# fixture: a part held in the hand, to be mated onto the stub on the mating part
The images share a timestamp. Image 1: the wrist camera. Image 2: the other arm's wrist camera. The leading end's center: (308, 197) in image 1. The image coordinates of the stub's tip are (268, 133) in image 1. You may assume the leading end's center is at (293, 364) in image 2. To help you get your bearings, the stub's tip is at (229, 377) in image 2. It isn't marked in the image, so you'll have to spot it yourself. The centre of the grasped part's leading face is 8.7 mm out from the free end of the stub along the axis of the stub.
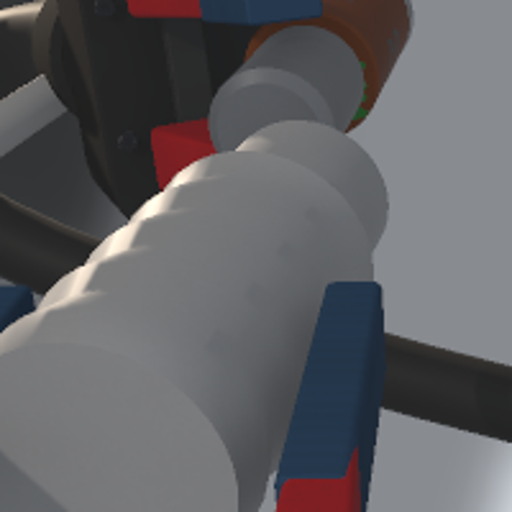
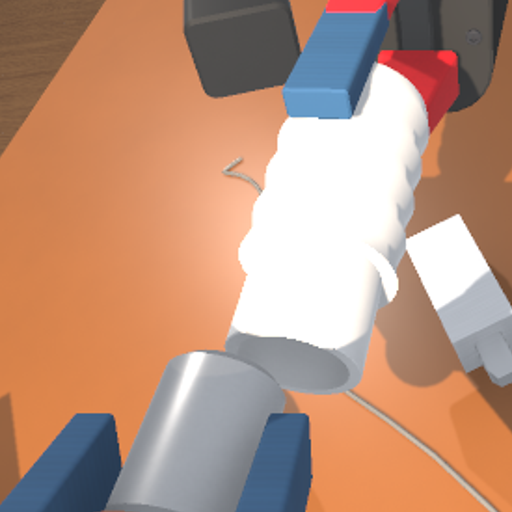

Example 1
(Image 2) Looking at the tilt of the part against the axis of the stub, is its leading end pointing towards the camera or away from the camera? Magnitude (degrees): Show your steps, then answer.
Leading end at (293, 364)
50 mm back along its center line: (347, 167)
If it were straight, that would be at (351, 181)
The difference has a component of 12.4 px towards the camera
At about 3.05 px/mm, that's 12.4 / 3.05 = 4.1 mm
Its back end leans asin(4.1 / 50) = 5° that way, so its leading end points away from the camera
Final answer: away, 5 degrees
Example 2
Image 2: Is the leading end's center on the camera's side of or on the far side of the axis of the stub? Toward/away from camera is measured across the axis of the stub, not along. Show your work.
Image 2: leading end at (293, 364), stub at (229, 377)
Image 1: leading end at (308, 197), stub at (268, 133)
Let g be the gap along the axis, d the offset away from image 2's camera, and s the offset to the right in image 2
s ≈ 10.3 mm
In image 2 it looks 6.1 mm out along the axis: 0.89 g - 0.45 d + 0.02 s = 6.1
In image 1 it looks 4.7 mm out along the axis: 0.44 g - 0.79 d + 0.42 s = 4.7
Solving: g = 8.9 mm, d = 4.5 mm
Final answer: far side
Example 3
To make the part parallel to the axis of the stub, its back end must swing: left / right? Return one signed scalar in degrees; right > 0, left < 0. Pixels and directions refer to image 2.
2
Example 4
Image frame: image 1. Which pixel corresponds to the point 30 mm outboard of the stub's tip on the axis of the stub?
(212, 210)
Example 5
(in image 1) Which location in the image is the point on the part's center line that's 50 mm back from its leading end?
(172, 371)
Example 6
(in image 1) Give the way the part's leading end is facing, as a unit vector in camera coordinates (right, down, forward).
[0.16, -0.38, 0.91]
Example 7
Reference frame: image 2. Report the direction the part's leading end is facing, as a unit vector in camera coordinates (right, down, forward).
[-0.17, 0.85, -0.50]
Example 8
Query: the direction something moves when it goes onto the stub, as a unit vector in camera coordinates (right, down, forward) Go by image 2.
[-0.18, 0.80, -0.58]
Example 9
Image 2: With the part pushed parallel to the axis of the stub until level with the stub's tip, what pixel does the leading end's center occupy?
(280, 404)
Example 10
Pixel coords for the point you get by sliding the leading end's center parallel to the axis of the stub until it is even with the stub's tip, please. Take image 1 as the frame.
(320, 176)
